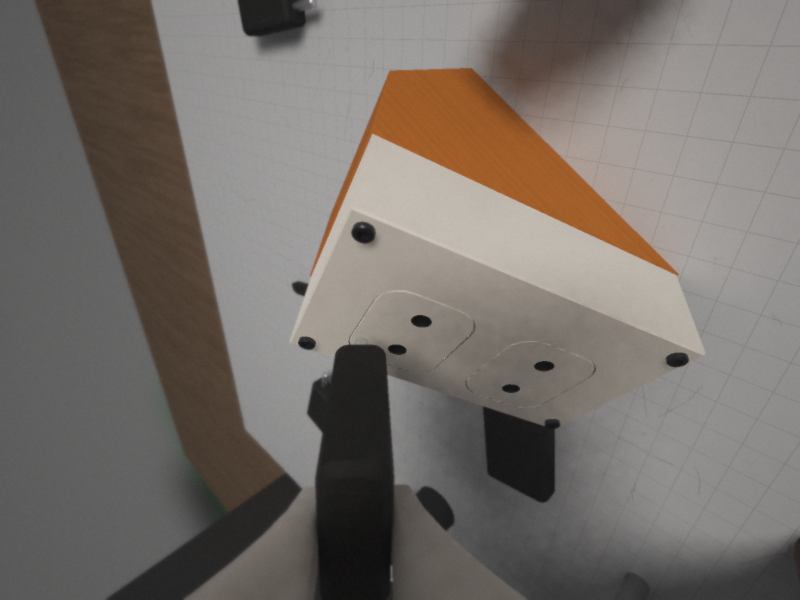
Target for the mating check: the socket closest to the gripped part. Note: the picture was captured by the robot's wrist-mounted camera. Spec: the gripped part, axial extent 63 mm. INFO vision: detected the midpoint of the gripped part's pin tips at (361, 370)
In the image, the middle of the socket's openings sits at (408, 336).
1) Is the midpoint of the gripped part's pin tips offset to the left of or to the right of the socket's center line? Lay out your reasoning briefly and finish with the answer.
Tip at (361, 370), socket at (408, 336)
Gap along the axis ≈ 13.0 mm
Pushed straight in, it lands at (368, 336)
Its miss has a component of 39.6 px to the left
Scale that way ≈ 3.04 px/mm
Offset = 39.6 / 3.04 = 13.0 mm
Final answer: Left

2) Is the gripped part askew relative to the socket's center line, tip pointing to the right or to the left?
Left

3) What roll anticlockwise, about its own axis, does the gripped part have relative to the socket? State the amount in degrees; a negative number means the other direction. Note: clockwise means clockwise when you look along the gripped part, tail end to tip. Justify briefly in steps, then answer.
Across its tip, its midline runs from (354, 370) to (368, 370)
Matched to the socket, that would run from (355, 367) to (367, 372)
So it's rolled about 23° anticlockwise
Final answer: +23

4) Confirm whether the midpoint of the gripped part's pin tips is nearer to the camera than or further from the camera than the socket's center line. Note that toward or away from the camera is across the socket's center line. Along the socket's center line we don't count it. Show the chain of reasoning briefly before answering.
Tip at (361, 370), socket at (408, 336)
Gap along the axis ≈ 13.0 mm
Pushed straight in, it lands at (368, 336)
Its miss has a component of 6.3 px further from the camera
Scale that way ≈ 1.71 px/mm
Offset = 6.3 / 1.71 = 3.7 mm
Final answer: Further

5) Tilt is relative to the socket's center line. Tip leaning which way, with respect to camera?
Away from the camera.

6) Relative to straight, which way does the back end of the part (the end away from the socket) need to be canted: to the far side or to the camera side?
Far side

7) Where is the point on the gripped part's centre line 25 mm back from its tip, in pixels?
(359, 418)

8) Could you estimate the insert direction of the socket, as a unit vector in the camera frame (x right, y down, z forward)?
[0.12, -0.77, 0.63]

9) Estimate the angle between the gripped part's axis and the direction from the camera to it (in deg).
30
